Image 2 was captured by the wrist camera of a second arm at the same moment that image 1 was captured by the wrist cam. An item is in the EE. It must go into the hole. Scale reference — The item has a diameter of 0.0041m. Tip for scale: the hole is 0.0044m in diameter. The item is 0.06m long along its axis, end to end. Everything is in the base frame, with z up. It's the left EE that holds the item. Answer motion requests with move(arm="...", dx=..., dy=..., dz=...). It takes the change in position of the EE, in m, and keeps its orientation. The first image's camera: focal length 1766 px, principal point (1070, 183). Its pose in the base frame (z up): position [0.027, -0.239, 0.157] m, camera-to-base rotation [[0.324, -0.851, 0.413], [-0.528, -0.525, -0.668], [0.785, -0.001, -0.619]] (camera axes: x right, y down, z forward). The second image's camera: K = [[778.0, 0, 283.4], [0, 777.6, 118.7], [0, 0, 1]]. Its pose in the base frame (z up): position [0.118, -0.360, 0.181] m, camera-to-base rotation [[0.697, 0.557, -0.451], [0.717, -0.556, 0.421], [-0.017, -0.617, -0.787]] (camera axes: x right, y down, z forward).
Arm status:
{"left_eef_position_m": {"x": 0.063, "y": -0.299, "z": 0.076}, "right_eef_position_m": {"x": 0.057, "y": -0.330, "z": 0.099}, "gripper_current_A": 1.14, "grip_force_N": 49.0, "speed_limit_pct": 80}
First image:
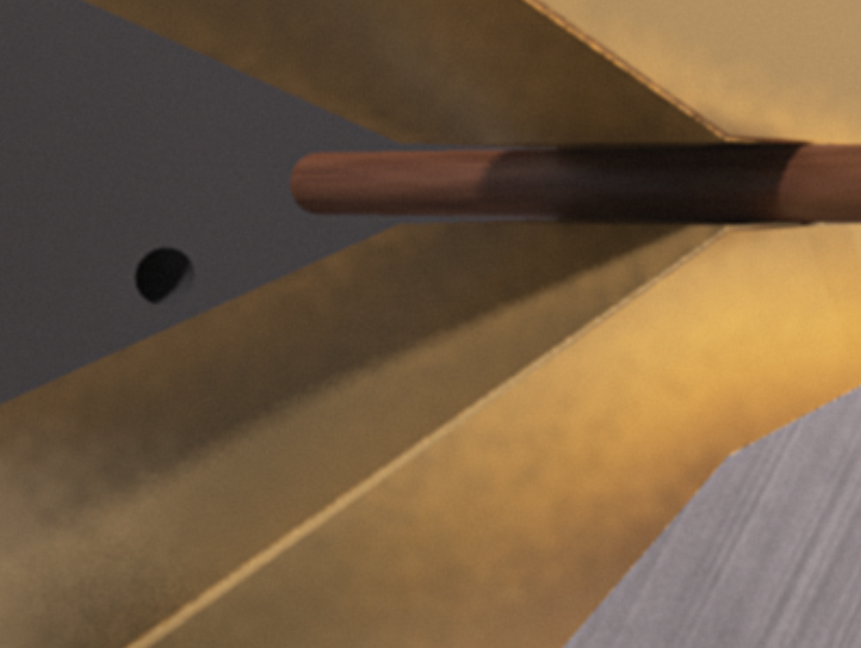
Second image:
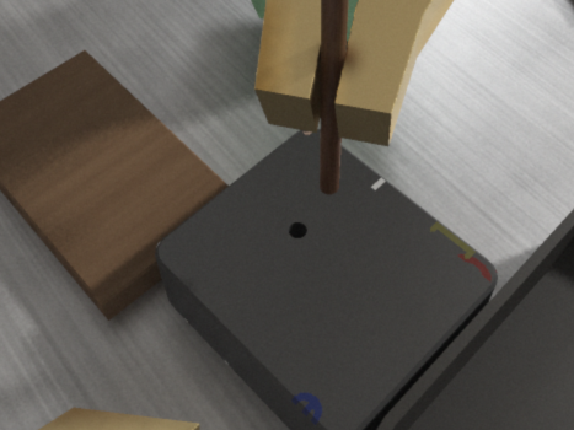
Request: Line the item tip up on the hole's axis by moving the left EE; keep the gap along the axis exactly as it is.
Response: move(arm="left", dx=-0.006, dy=-0.003, dz=0.000)
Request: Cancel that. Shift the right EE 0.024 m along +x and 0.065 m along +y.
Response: move(arm="right", dx=0.024, dy=0.065, dz=0.000)
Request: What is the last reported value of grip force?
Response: 49.0 N
